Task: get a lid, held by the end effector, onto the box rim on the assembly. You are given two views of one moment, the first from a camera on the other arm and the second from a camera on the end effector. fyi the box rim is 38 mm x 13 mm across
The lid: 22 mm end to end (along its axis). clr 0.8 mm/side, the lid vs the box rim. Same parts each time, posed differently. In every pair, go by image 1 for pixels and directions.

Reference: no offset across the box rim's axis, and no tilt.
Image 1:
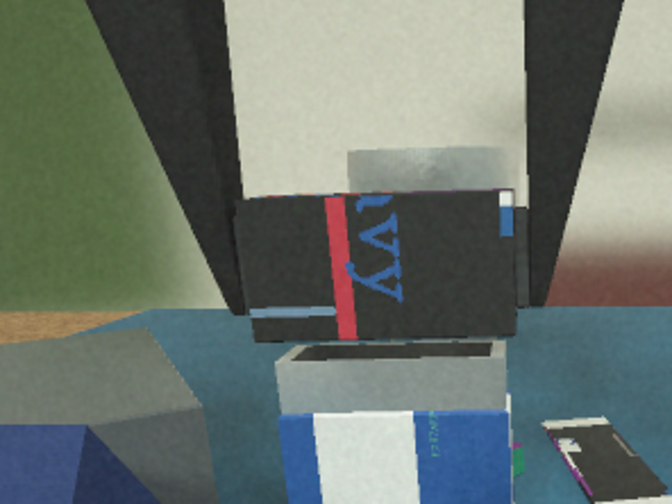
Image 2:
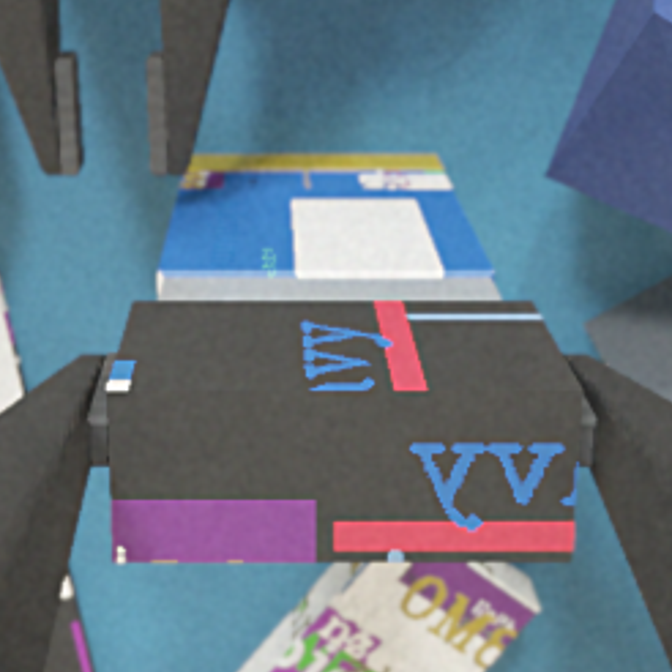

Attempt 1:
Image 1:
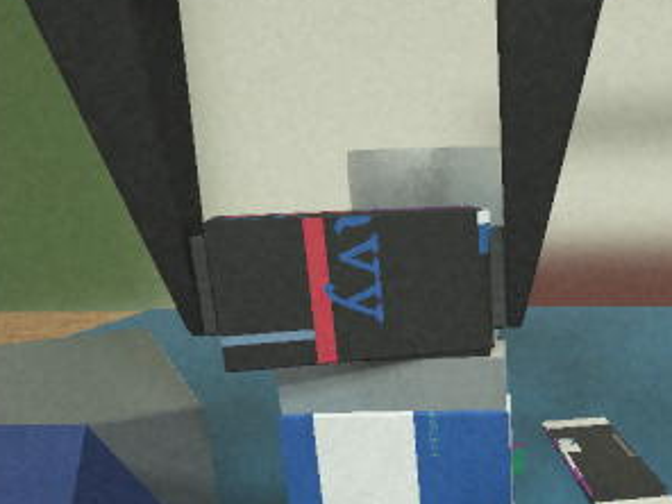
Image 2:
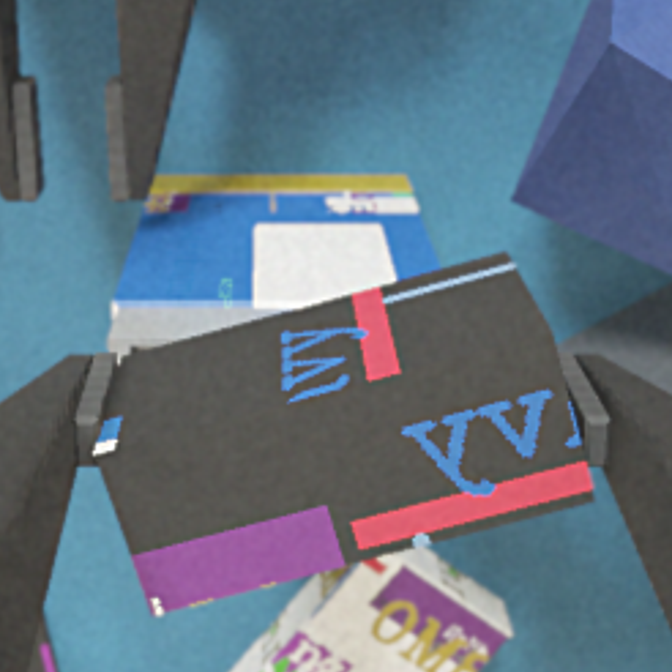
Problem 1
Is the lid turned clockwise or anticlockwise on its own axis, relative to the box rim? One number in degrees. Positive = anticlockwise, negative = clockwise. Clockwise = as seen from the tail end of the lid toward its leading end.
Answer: 16
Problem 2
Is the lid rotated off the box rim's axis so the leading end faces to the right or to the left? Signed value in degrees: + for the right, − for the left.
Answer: 0
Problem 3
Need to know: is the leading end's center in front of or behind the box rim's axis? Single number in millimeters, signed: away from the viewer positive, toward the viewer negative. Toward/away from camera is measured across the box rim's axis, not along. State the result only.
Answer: -2
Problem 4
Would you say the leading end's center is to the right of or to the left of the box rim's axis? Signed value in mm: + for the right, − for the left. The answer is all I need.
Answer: -6

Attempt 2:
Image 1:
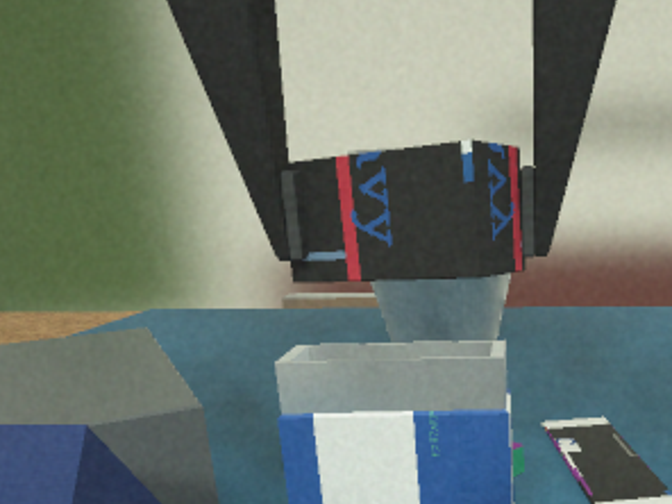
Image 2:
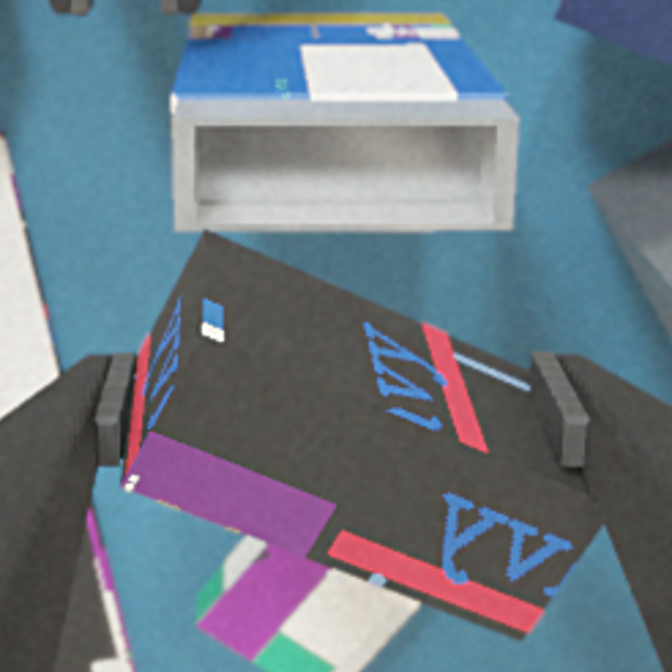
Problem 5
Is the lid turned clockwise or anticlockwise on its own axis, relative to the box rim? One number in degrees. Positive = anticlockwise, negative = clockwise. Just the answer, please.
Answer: -26
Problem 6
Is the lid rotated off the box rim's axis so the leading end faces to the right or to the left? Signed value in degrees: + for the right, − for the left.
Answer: 1
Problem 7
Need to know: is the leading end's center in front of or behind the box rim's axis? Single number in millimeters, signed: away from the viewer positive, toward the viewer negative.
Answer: 19
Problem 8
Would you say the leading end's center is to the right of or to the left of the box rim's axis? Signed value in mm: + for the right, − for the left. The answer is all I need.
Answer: 3

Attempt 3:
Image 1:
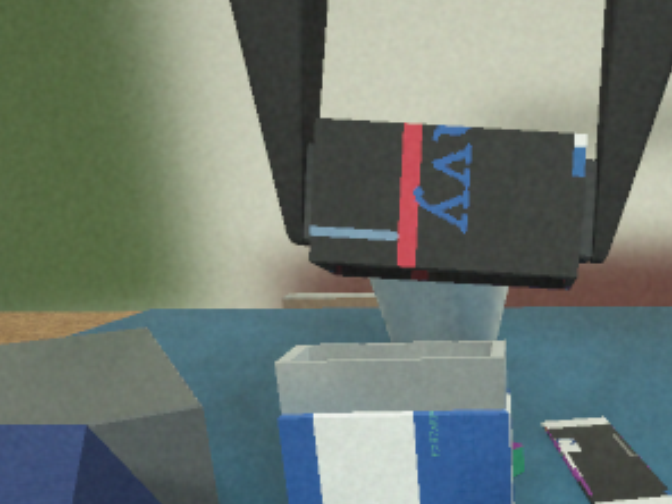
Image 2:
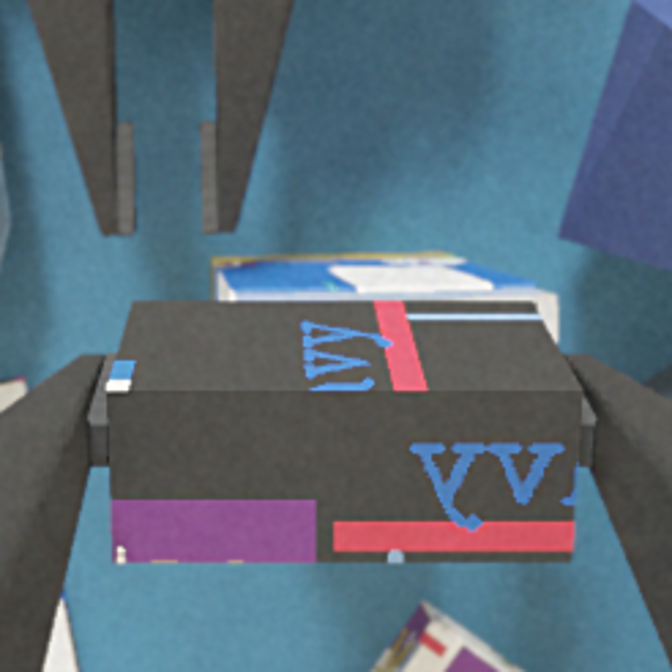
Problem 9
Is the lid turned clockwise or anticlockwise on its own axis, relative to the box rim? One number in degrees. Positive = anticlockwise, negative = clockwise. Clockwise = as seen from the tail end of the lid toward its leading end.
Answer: 0
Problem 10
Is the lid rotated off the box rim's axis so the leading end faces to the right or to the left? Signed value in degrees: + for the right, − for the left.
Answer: -7
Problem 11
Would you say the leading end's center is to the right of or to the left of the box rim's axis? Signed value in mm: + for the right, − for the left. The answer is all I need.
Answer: 10

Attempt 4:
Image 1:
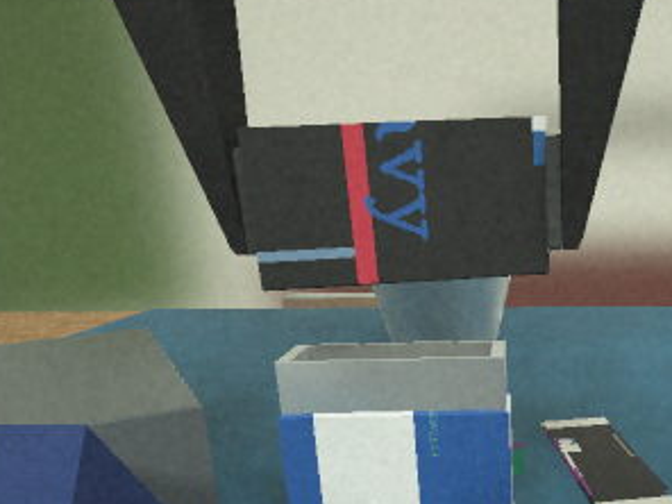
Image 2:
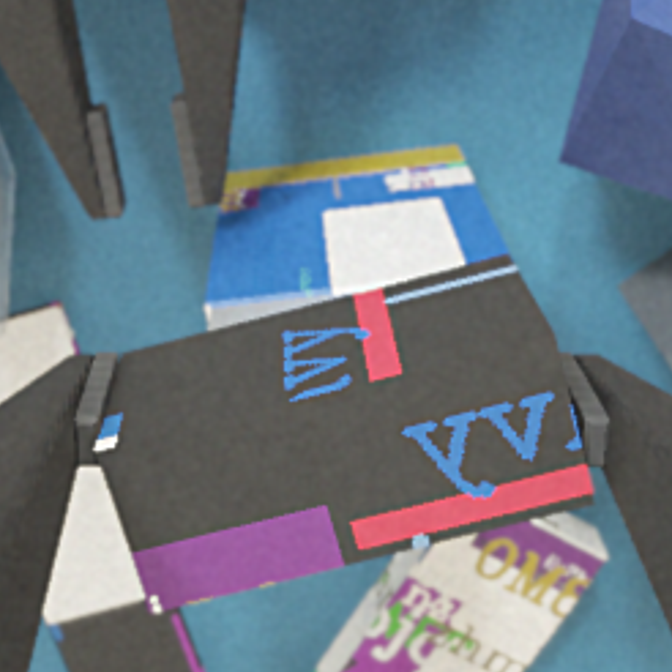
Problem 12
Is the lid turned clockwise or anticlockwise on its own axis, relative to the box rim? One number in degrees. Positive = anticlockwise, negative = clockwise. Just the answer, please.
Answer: 8
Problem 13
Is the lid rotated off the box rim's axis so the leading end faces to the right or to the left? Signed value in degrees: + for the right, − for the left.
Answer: 1
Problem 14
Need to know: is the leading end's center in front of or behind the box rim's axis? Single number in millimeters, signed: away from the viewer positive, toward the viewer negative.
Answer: -8
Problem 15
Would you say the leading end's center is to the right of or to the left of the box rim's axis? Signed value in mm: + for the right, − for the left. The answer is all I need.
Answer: 3

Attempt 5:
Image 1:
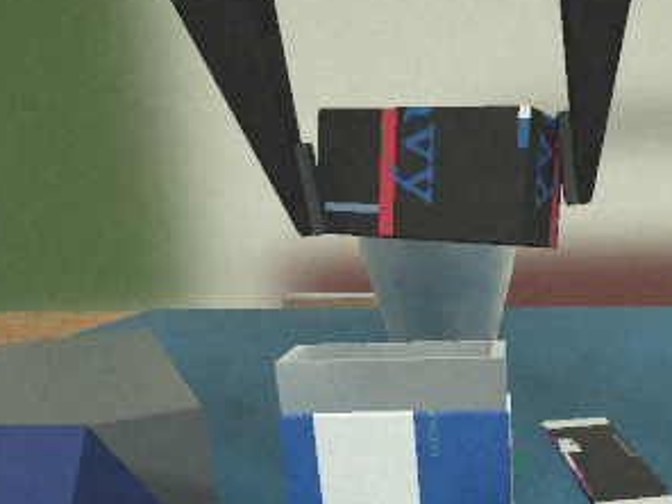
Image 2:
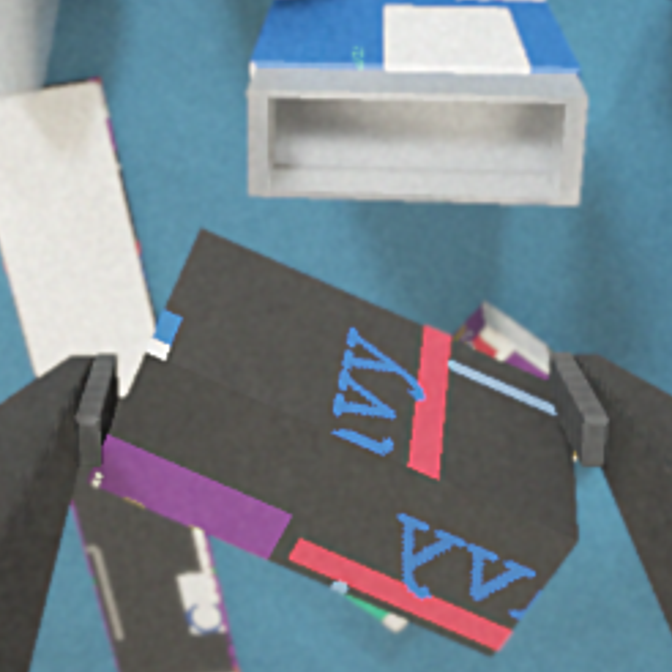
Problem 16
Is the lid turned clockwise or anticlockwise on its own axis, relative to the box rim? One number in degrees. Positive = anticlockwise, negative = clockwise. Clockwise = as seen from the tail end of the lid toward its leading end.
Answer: -23
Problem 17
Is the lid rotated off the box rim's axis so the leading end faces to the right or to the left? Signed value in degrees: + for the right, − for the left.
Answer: -6
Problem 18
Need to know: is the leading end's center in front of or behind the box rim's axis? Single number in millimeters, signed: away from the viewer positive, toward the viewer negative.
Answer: 18
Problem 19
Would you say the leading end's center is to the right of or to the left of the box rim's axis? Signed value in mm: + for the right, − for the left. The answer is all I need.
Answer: 9
